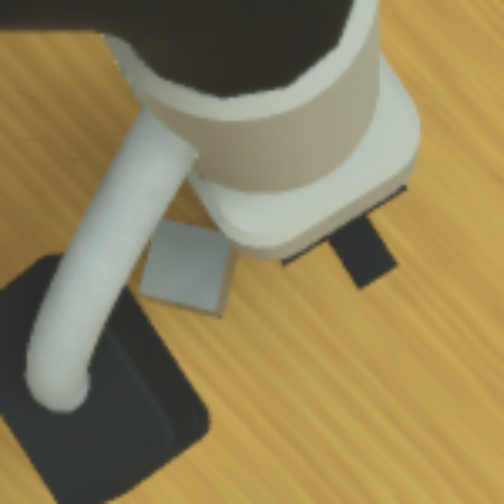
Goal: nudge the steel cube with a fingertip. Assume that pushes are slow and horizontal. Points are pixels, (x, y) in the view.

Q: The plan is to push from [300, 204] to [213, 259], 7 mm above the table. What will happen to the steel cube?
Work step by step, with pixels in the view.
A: In the view, it goes mostly left.
The center of mass is at [190, 269].
The push's line passes through the center of mass.
Pushing left, through the center of mass, slides it with almost no turn.
Answer: It slides along with almost no turn.
